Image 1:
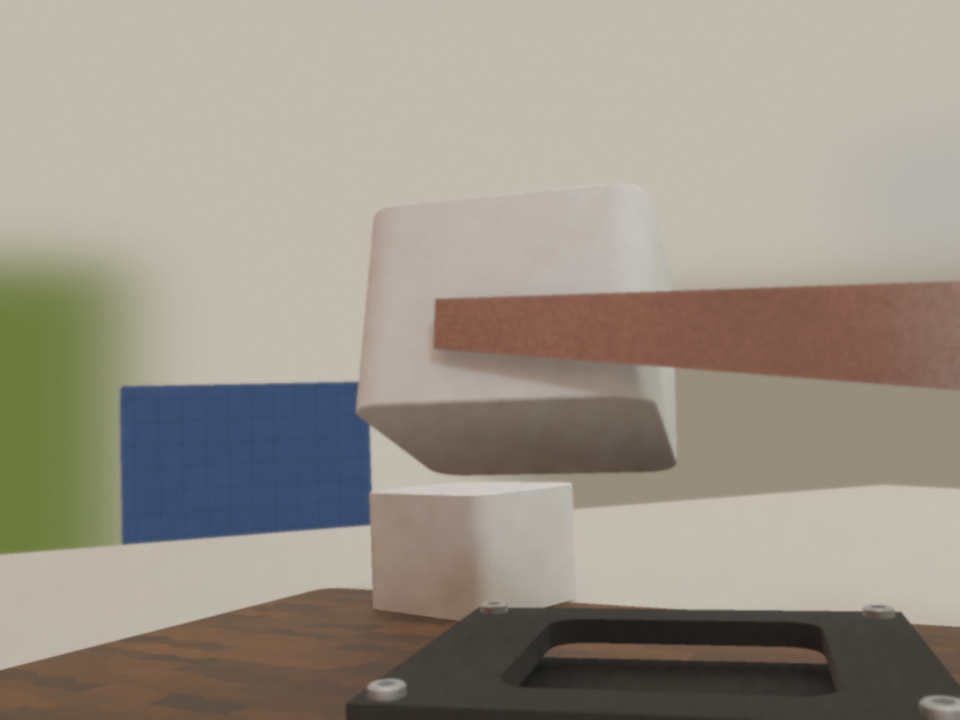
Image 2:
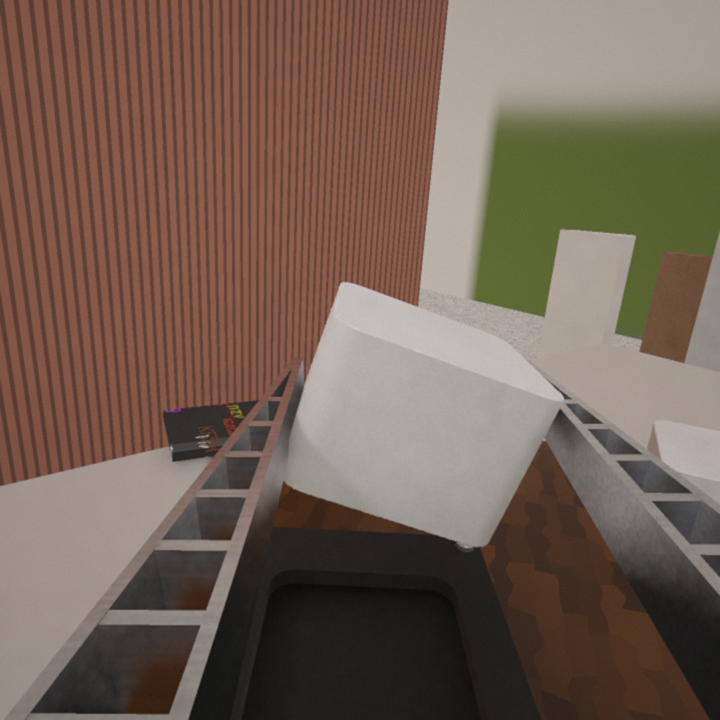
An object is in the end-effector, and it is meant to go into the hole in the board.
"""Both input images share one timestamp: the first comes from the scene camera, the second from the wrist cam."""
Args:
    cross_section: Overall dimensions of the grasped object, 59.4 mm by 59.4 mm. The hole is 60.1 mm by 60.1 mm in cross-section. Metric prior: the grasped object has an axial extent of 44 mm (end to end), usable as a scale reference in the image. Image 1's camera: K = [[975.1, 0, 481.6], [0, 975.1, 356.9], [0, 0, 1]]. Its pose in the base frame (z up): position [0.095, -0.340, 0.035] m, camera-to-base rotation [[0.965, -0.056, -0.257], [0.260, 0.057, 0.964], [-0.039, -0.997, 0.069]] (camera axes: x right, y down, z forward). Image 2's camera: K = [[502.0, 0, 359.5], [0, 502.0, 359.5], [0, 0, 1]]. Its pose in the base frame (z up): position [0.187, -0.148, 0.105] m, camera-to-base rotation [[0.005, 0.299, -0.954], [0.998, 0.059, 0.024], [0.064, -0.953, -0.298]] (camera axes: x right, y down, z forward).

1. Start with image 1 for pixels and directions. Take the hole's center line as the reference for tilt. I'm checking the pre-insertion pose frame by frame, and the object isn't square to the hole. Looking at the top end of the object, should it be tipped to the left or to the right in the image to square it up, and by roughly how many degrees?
To the left, about 2.8°
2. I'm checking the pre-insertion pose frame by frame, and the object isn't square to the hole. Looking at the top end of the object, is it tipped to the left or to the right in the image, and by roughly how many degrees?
To the right, about 2.8°
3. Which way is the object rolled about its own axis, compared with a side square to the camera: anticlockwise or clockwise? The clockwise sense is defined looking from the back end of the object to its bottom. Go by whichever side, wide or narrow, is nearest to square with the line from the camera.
clockwise
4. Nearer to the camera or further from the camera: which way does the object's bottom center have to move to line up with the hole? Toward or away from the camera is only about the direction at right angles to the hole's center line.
nearer
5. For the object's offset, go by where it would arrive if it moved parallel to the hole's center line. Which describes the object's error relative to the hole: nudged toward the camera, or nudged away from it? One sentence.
It's nudged away from the camera.
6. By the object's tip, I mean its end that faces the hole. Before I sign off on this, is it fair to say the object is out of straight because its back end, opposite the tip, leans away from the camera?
Yes
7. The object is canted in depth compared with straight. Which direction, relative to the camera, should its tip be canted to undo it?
Away from the camera
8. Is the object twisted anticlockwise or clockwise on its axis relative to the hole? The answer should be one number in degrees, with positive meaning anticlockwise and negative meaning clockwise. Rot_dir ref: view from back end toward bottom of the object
-0.2
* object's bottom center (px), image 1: (527, 442)
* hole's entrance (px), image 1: (673, 650)
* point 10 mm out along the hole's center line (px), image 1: (670, 600)
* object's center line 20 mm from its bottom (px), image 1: (529, 354)
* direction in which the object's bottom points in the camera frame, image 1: [-0.04, 0.94, -0.34]
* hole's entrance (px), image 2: (363, 649)
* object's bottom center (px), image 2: (381, 461)
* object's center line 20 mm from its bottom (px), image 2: (406, 404)
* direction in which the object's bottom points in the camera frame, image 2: [-0.35, 0.89, 0.28]
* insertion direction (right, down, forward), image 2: [-0.06, 0.95, 0.30]
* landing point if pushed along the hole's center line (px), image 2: (372, 575)
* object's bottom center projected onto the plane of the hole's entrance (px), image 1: (535, 644)
